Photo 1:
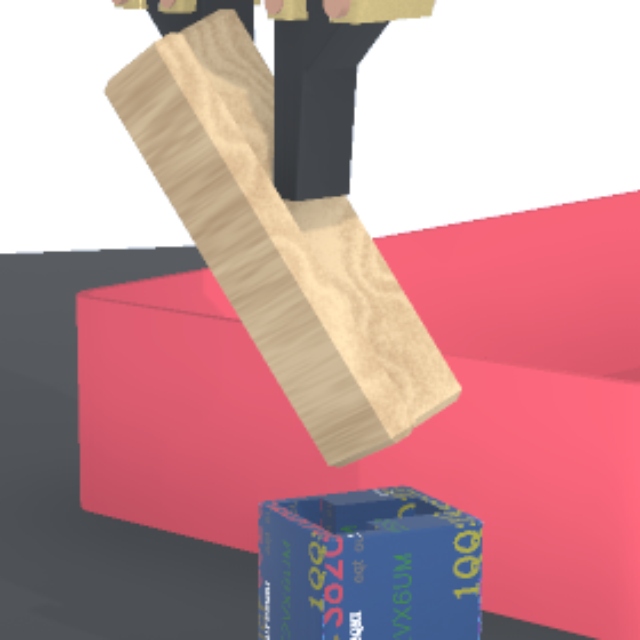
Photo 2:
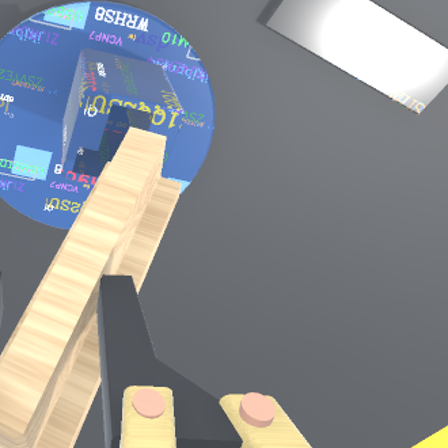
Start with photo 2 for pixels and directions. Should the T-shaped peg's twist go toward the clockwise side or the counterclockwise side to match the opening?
clockwise
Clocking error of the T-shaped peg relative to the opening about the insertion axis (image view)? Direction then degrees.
CCW 12 deg
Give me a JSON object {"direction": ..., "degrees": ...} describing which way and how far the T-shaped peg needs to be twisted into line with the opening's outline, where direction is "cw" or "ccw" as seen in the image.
{"direction": "cw", "degrees": 12}
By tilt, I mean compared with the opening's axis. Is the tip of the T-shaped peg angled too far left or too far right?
Too far right
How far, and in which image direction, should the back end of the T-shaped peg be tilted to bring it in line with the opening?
29° to the right
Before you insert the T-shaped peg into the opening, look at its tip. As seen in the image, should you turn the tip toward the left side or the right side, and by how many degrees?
The left side, 29 degrees
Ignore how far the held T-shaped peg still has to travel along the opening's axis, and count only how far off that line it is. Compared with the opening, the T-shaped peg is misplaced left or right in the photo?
Right
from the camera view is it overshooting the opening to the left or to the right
to the right
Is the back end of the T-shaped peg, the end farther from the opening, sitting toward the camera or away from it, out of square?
Away from it
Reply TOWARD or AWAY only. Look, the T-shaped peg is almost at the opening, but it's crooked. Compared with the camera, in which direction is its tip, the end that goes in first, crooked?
TOWARD
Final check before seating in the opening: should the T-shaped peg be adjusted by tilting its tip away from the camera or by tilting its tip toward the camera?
It should be adjusted by tilting its tip 13° away from the camera.
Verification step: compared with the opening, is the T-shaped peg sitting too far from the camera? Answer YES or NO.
NO
